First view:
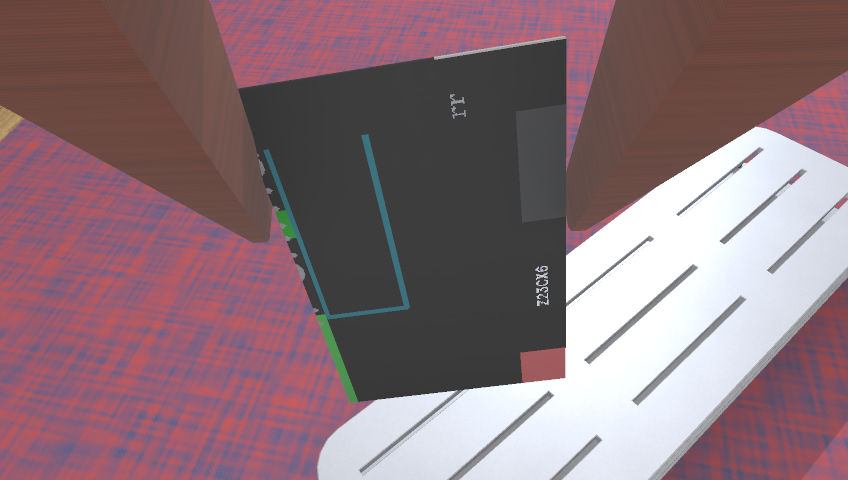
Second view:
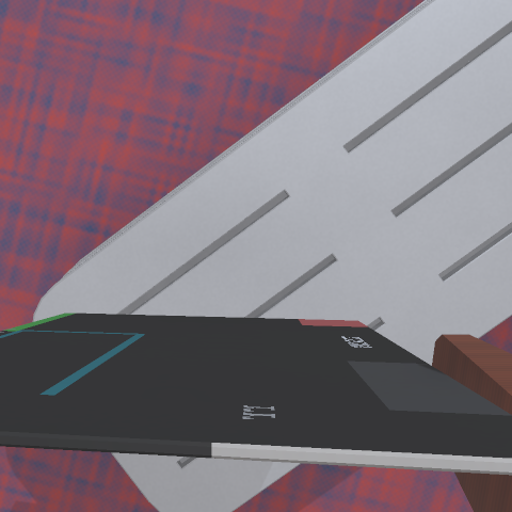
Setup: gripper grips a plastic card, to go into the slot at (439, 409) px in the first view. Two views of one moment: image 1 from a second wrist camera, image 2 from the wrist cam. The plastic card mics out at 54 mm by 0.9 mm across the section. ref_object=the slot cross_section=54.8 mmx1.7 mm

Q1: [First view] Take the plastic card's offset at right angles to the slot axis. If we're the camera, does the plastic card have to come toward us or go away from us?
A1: away from us
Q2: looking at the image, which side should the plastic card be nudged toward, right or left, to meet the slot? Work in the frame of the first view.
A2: left
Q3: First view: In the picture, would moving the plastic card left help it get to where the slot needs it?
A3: Yes
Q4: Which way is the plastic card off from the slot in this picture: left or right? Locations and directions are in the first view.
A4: right
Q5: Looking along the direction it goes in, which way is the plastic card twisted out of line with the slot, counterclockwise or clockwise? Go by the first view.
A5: It's twisted 37° clockwise out of line.
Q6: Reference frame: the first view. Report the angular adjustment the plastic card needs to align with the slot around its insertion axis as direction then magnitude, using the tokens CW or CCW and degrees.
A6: CCW 37
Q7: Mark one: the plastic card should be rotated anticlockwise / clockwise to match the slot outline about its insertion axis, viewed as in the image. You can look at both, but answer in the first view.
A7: anticlockwise
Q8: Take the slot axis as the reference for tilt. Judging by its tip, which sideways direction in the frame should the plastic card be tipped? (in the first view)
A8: Left
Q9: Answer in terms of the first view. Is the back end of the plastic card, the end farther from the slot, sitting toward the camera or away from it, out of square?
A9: Away from it
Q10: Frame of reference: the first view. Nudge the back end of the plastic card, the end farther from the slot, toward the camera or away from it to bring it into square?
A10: Toward the camera
